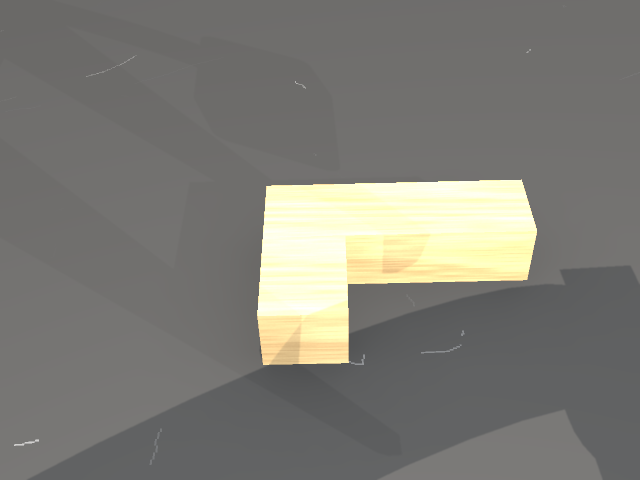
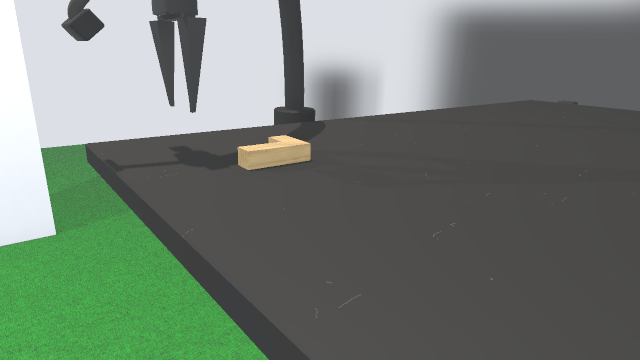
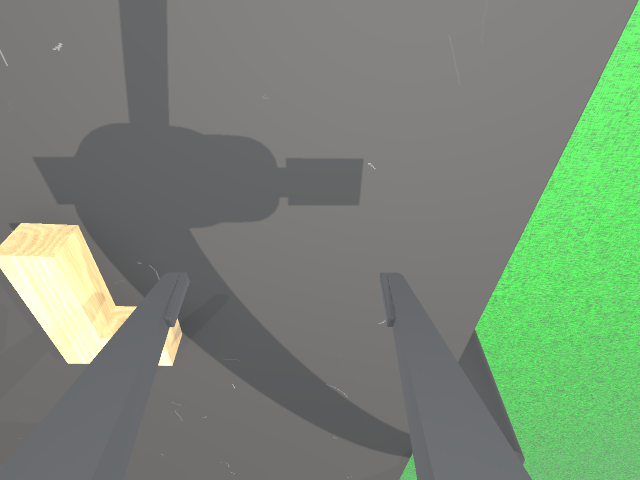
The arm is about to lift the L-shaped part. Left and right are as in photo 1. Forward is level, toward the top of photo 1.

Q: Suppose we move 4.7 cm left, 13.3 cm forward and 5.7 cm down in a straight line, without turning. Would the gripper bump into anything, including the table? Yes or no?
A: Yes
